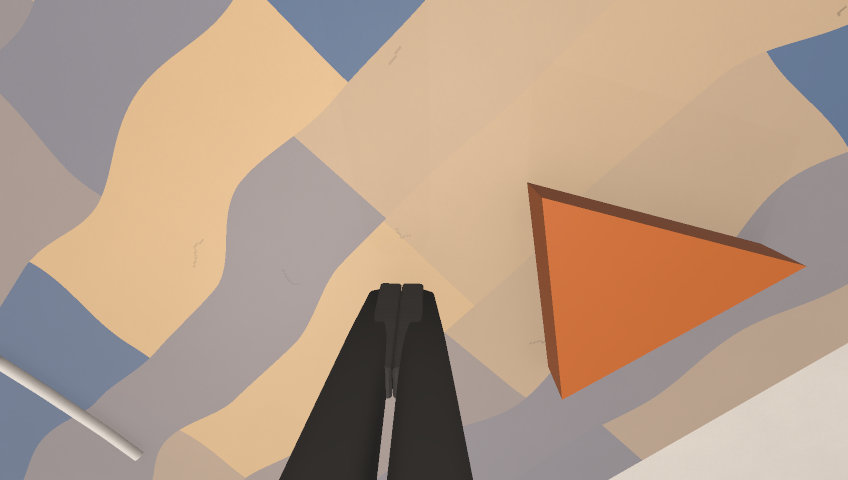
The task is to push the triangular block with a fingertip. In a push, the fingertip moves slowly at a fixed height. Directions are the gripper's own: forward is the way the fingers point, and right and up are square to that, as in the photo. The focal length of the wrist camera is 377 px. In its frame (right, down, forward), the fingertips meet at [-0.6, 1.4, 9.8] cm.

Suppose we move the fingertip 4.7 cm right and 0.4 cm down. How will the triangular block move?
It slides, and turns counterclockwise by about 15° (seen from above).

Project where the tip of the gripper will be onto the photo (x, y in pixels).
[580, 309]

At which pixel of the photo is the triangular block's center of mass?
[621, 283]
